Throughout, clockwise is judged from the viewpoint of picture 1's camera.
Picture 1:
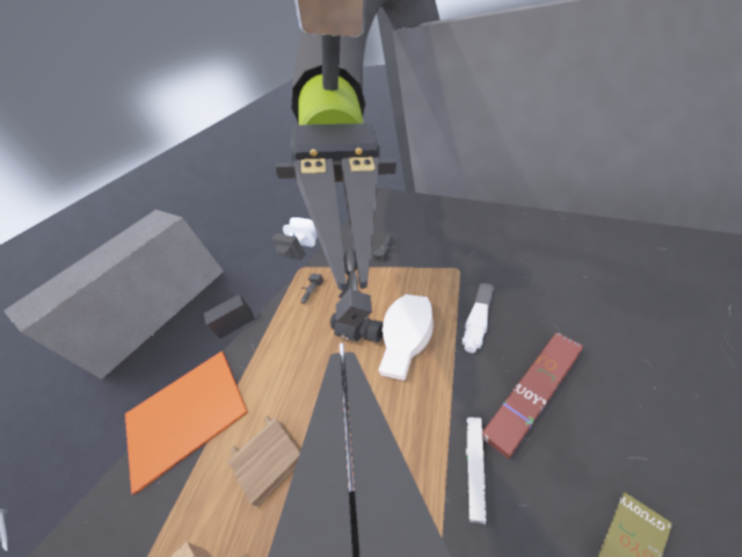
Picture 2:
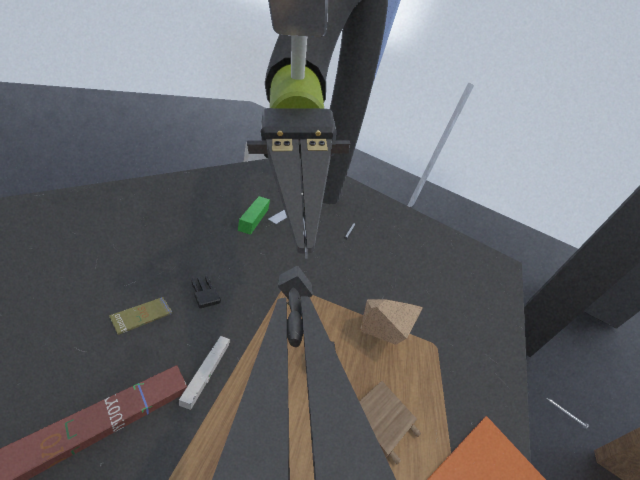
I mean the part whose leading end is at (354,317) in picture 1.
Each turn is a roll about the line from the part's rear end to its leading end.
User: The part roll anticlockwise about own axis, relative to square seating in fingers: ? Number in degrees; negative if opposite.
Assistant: -30
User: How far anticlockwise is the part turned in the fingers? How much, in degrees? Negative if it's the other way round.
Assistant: -30
